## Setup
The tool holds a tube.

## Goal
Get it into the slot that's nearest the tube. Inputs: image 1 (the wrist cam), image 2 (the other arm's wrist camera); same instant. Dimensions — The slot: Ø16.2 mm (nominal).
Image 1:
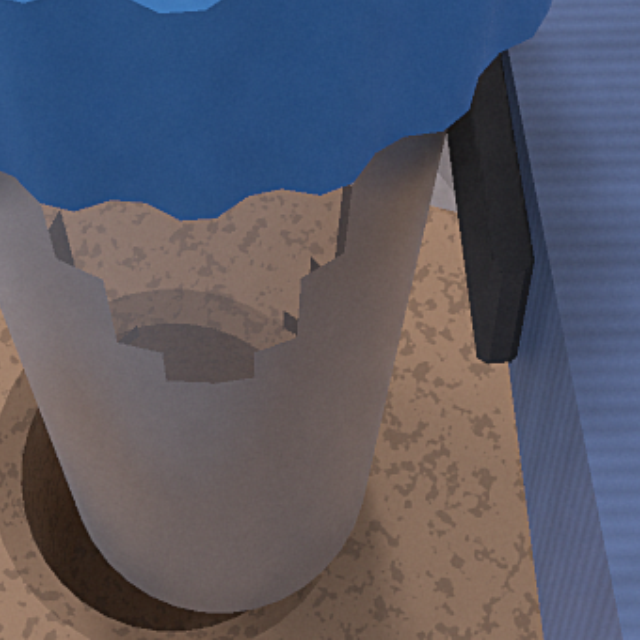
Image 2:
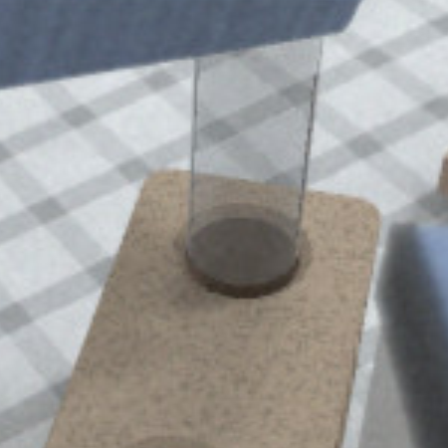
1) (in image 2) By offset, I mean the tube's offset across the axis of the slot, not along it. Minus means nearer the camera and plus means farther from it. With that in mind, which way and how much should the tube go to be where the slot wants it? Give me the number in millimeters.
+2.6 mm
